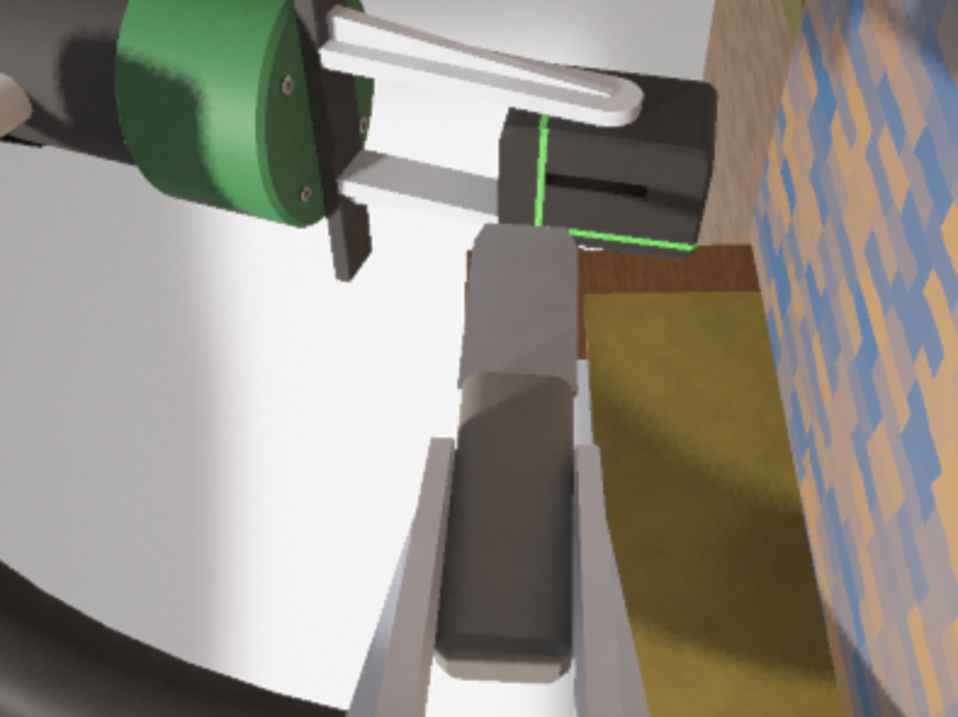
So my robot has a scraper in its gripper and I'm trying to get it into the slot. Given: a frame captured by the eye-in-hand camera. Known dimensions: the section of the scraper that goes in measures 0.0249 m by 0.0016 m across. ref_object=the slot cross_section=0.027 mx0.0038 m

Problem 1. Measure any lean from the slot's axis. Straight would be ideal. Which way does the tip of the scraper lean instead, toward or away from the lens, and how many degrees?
Away from the lens, 2°
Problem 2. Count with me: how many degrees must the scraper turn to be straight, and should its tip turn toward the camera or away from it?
2 degrees, toward the camera.
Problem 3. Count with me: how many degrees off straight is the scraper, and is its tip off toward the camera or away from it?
2 degrees, away from the camera.
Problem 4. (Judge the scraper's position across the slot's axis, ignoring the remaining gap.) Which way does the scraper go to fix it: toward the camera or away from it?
Away from the camera, 4.4 mm.
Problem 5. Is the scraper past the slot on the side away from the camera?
No
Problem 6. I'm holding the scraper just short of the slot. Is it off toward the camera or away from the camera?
It's off toward the camera.
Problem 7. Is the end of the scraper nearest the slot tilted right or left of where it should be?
left
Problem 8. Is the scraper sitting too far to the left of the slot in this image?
Yes
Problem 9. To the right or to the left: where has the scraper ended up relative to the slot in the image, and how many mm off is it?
To the left, 15.1 mm
